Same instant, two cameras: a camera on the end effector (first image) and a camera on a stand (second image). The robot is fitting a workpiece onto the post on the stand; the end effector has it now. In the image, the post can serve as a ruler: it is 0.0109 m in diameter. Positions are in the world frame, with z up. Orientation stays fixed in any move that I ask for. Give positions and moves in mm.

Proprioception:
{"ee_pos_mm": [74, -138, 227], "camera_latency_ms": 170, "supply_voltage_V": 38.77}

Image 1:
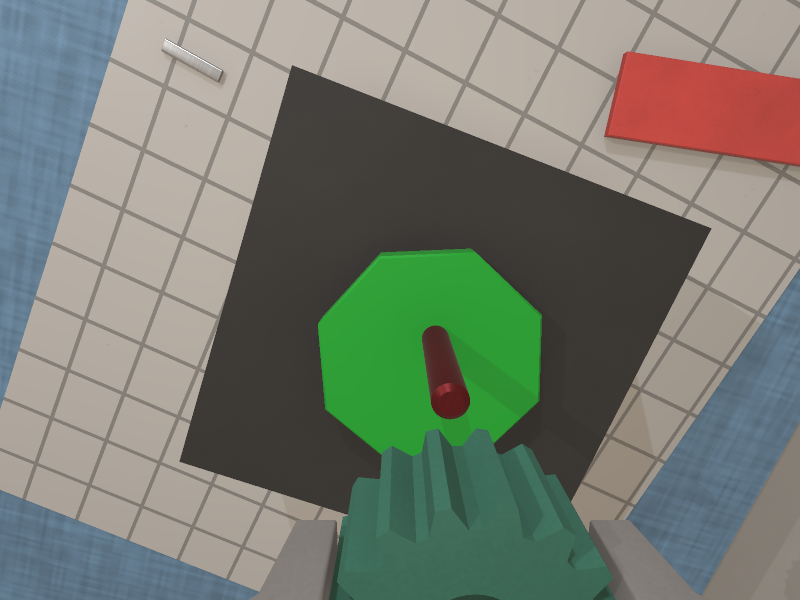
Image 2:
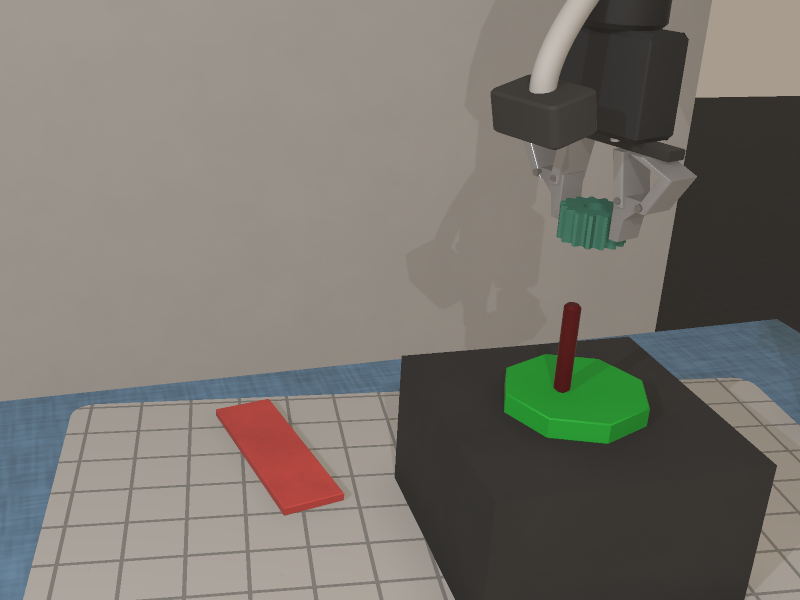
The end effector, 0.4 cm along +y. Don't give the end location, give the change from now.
[0, 4, 0]

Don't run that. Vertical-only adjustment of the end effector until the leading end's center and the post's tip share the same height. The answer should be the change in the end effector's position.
[0, 0, -43]
